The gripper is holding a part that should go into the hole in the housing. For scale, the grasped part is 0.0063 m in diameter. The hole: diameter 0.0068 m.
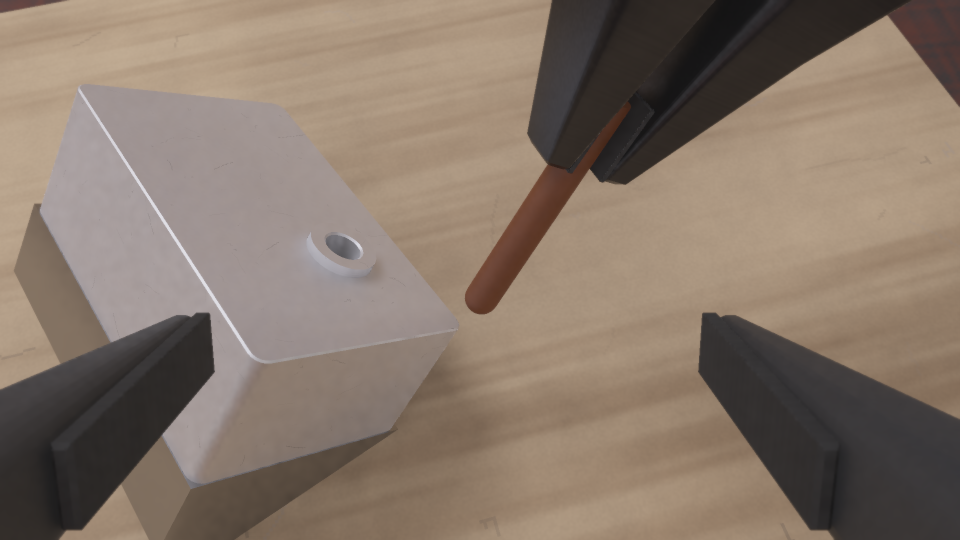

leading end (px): (473, 309)
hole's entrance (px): (344, 245)
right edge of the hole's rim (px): (360, 255)
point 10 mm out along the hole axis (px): (367, 202)
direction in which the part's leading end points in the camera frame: [-0.48, 0.74, 0.48]
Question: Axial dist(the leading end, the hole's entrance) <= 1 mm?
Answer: yes
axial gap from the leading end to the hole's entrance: 0.2 mm
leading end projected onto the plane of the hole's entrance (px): (473, 310)
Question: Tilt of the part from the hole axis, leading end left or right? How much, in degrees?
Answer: right, 1 deg
